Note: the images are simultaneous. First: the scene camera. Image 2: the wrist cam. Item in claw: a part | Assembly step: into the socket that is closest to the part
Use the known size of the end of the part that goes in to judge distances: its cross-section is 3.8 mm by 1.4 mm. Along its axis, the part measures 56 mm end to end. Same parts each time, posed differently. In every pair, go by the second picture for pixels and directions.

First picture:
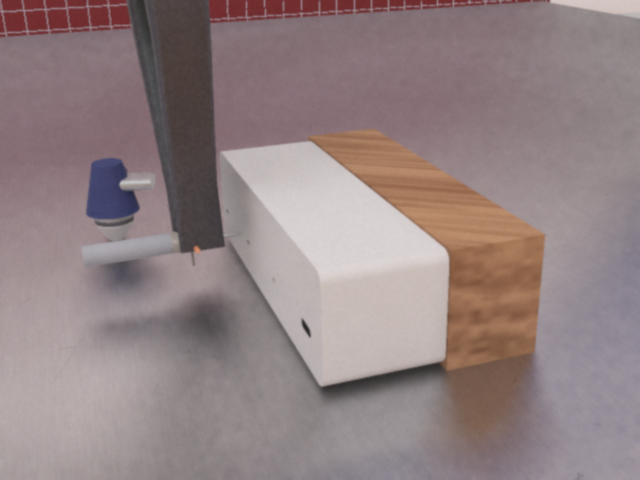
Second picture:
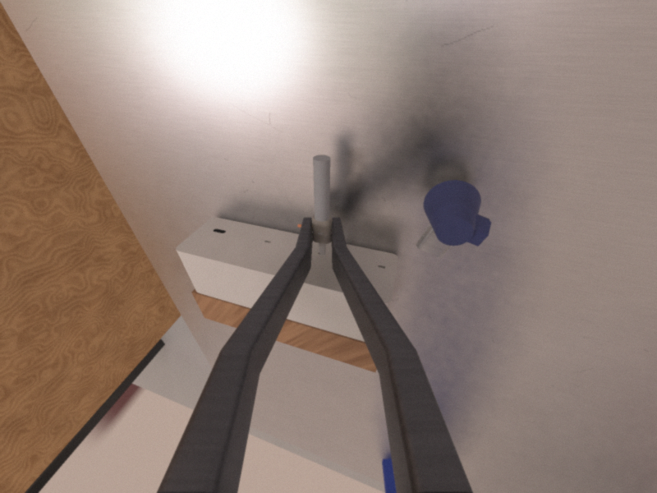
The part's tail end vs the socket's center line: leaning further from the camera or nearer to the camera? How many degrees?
0°
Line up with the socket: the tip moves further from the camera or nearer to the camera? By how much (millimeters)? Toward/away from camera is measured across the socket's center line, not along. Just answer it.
further, 3.8 mm
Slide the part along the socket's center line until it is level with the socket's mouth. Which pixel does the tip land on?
[322, 258]

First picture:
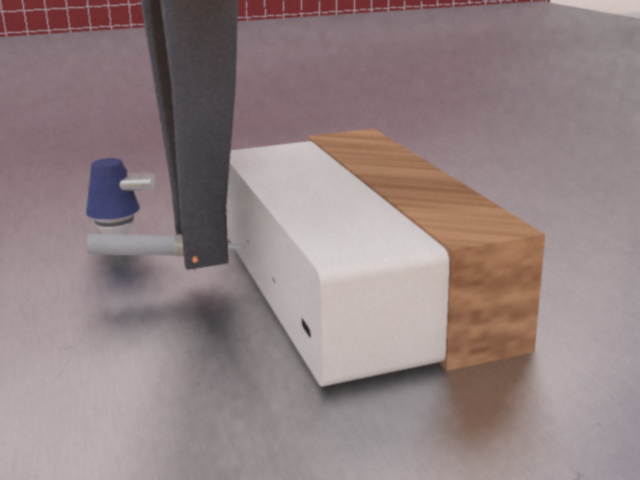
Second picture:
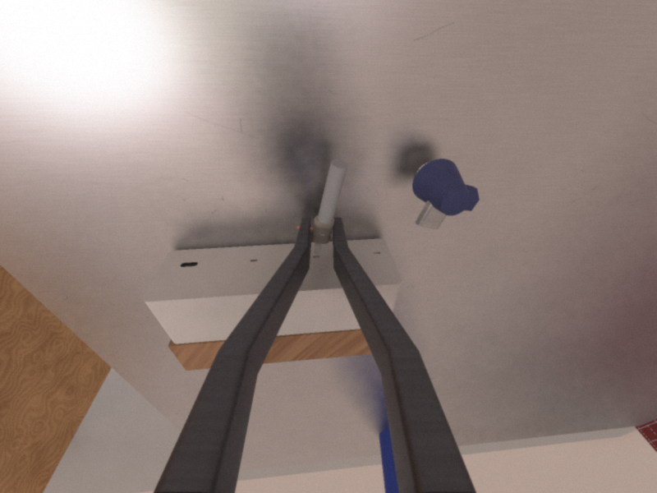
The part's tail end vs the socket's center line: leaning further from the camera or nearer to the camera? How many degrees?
nearer, 5°
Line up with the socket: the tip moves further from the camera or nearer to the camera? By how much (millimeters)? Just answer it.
nearer, 1.5 mm
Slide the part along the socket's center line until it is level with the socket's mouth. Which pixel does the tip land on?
[316, 254]

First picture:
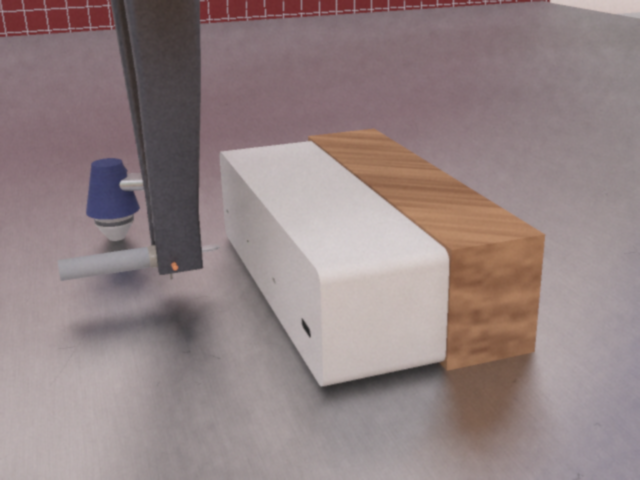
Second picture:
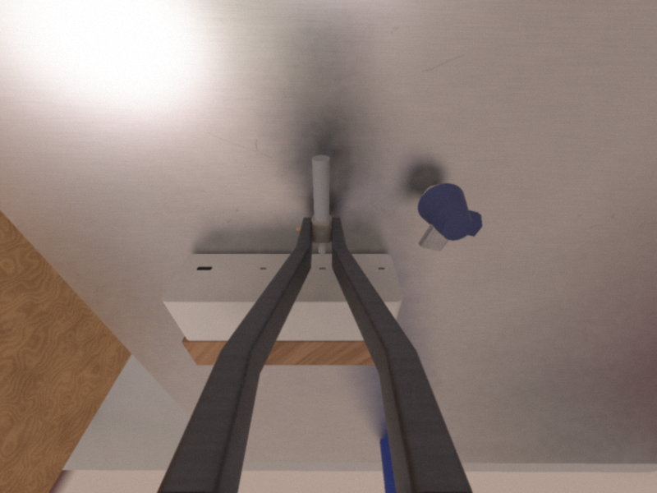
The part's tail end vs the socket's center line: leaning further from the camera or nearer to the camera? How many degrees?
0°
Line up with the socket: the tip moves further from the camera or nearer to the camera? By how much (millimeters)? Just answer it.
0.0 mm
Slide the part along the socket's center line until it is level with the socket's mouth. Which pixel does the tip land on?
[322, 268]
